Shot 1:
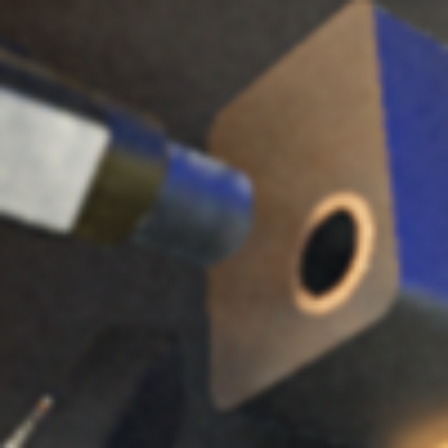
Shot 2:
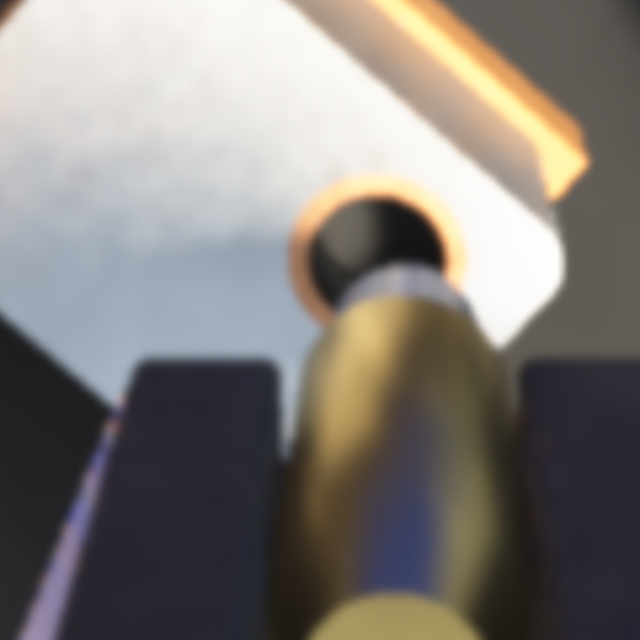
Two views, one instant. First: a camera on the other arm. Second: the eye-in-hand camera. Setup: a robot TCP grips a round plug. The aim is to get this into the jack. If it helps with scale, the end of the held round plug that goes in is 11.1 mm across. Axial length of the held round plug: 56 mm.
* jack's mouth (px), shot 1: [329, 252]
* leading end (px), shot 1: [232, 223]
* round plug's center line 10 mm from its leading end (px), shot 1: [158, 193]
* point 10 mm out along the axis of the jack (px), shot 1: [263, 225]
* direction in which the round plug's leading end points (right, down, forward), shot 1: [0.68, 0.30, 0.67]
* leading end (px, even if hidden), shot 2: [406, 330]
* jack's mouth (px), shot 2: [378, 260]
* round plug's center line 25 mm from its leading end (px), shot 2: [402, 455]
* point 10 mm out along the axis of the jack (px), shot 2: [374, 298]
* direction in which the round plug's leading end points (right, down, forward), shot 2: [0.01, -0.29, 0.96]
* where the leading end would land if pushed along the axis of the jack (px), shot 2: [409, 269]
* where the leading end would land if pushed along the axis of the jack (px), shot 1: [337, 265]

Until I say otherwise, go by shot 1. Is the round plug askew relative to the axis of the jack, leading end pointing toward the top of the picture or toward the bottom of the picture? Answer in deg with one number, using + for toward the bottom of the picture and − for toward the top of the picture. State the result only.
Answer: 0.0

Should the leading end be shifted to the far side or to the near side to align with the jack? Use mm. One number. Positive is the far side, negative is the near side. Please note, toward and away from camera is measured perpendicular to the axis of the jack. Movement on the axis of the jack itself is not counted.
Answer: 2

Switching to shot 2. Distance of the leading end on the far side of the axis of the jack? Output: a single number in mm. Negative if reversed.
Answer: 0

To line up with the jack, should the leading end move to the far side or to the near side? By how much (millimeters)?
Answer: 0 mm
